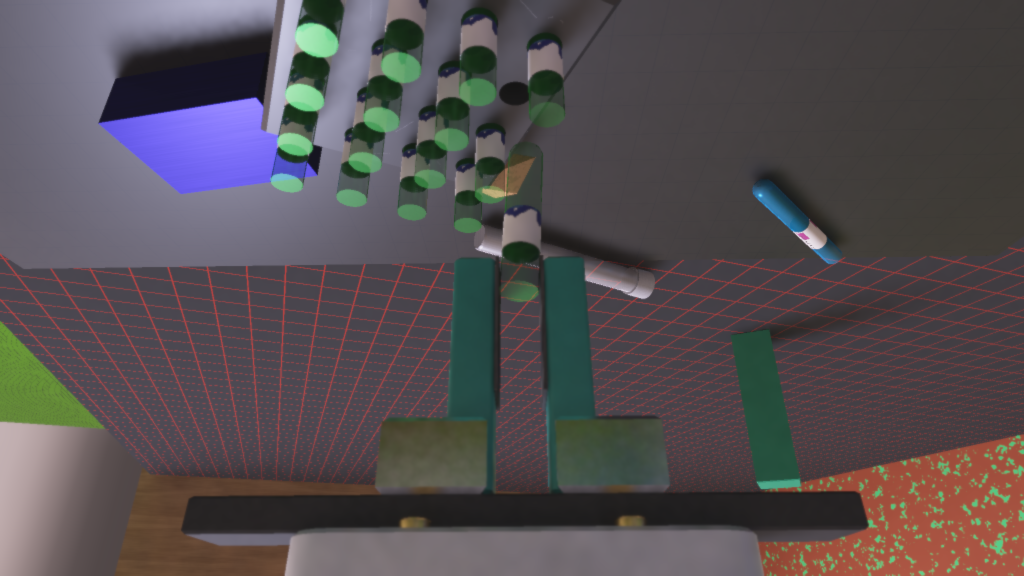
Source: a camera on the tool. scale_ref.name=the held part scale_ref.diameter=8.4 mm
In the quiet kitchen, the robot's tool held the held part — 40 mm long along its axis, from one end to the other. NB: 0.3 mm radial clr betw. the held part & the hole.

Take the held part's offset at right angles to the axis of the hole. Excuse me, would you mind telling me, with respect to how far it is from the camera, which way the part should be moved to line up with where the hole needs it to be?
Farther from the camera

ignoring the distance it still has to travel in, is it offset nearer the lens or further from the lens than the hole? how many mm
nearer the lens, 6.2 mm

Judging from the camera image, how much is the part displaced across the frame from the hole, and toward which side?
2.6 mm toward the right

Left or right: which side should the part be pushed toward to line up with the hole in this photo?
left

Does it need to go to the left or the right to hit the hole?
left

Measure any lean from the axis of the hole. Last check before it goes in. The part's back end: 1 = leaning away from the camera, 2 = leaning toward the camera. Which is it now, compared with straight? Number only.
2

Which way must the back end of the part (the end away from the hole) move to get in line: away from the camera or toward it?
Away from the camera

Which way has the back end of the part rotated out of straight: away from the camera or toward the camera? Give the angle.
Toward the camera, 6°

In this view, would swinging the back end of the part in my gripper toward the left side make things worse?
Yes
